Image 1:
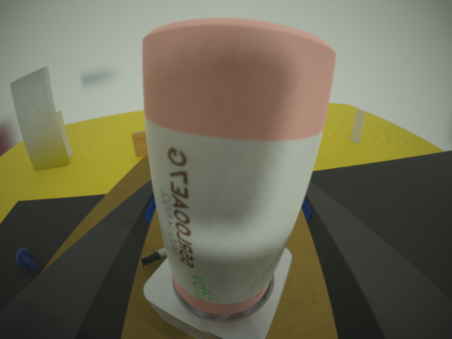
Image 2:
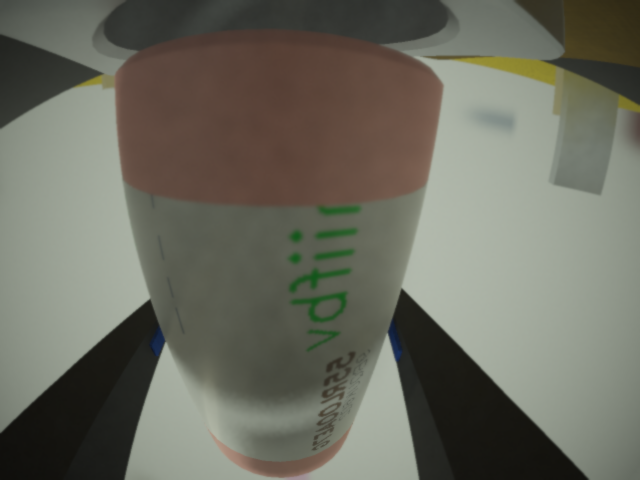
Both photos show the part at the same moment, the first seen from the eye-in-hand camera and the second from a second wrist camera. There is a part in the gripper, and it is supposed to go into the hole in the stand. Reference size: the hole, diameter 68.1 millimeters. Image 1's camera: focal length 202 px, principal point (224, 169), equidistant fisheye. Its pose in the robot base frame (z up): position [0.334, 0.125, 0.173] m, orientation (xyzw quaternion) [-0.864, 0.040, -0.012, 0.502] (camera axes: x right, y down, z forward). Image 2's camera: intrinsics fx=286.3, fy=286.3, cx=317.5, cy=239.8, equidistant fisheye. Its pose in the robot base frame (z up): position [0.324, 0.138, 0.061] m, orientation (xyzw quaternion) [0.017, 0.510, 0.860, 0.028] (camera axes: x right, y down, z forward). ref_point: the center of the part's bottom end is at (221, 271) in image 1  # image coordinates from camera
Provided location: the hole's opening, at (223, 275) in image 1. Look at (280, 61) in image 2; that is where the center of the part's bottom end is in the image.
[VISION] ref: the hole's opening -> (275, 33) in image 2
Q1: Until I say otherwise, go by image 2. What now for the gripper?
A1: Tilt the part's rear end 4 degrees right, pivoting on its leading end. Then guide it straight in.
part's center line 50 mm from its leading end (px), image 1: (225, 219)
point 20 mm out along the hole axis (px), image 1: (222, 259)
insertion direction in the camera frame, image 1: [0.02, 0.87, 0.50]
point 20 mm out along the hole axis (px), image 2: (277, 123)
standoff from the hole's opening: 0.0065 m
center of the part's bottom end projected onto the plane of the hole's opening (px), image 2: (280, 32)
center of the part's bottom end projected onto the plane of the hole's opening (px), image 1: (221, 276)
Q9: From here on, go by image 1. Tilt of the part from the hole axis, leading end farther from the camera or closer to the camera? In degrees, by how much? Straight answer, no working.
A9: 0 degrees
